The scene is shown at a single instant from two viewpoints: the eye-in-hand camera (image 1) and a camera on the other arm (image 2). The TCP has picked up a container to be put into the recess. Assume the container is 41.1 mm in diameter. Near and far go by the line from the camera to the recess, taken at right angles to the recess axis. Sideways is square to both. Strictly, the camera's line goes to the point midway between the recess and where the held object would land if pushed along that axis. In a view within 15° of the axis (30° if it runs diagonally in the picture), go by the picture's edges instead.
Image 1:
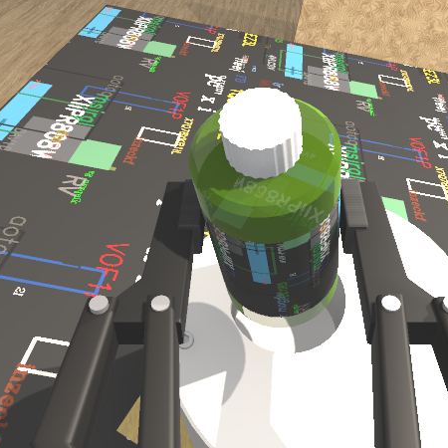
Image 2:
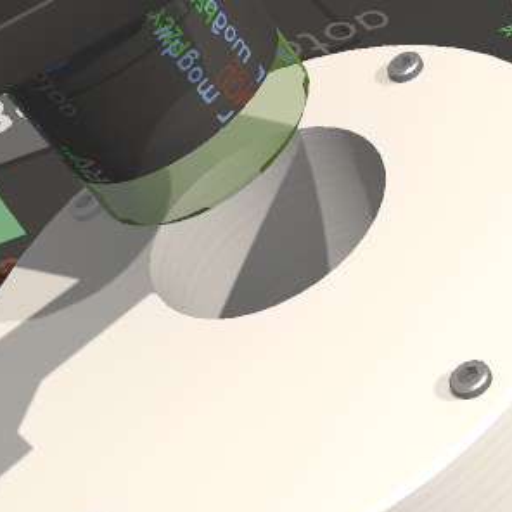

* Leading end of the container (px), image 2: (210, 144)

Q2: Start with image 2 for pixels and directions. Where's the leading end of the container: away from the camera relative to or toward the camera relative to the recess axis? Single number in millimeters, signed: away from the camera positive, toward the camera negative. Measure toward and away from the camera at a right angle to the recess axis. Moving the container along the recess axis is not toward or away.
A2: 3
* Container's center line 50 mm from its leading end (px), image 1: (271, 201)
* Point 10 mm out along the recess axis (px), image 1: (288, 283)
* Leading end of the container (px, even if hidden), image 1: (281, 275)

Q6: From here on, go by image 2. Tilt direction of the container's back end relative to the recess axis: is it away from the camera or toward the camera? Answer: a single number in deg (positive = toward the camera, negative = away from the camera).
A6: -4.6

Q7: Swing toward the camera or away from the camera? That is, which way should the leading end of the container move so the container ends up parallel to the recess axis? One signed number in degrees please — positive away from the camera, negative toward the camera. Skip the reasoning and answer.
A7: 4.6
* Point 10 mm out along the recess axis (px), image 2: (238, 178)
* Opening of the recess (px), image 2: (266, 219)

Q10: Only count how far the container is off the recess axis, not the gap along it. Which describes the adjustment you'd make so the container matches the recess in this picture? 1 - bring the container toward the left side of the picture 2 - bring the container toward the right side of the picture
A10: 2
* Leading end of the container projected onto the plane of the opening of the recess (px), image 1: (280, 296)
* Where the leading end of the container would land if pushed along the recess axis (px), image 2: (257, 214)
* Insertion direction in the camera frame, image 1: [0.00, 0.65, 0.76]
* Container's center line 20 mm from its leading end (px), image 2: (140, 54)
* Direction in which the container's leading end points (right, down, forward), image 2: [0.43, 0.60, 0.67]
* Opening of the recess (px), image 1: (287, 295)
